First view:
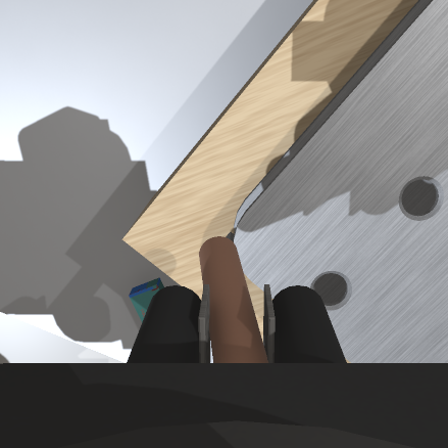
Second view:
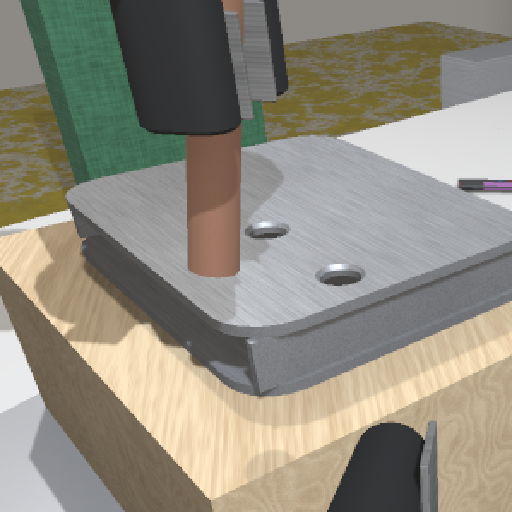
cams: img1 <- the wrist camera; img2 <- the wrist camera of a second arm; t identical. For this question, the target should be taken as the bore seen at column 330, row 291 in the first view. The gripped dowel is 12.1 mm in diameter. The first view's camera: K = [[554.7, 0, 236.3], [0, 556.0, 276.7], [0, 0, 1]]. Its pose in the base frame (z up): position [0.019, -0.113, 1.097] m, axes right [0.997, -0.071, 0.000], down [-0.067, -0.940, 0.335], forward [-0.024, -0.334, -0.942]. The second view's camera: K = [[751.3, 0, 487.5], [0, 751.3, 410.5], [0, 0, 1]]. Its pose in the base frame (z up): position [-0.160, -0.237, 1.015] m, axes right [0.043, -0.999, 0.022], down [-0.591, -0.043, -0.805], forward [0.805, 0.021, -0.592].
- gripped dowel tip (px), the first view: x=218, y=254
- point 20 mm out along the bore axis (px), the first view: x=340, y=313
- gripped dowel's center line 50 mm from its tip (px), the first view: x=237, y=346
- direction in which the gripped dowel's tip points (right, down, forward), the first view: [-0.12, -0.47, 0.88]
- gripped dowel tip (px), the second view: x=213, y=268
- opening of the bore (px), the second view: x=340, y=274
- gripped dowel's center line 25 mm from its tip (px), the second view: x=213, y=167
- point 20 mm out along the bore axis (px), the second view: x=334, y=211
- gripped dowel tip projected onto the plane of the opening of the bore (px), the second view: x=227, y=334
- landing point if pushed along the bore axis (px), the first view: x=220, y=237

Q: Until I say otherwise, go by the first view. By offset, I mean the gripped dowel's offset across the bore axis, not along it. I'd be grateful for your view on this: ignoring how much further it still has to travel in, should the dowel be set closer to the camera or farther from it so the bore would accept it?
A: farther

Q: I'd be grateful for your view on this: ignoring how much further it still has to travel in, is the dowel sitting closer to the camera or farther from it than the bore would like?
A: closer

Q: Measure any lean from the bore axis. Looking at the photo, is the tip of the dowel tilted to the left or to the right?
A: To the left.

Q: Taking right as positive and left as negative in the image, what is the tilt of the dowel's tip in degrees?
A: -5°

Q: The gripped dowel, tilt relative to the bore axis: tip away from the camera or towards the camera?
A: towards

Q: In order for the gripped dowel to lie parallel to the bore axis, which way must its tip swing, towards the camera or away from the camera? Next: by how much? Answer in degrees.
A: away, 10°

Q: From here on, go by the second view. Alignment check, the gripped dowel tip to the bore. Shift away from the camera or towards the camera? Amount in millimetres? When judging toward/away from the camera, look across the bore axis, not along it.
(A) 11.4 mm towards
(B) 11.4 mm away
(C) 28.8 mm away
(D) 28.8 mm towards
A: C

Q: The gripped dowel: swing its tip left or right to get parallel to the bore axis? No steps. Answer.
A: right
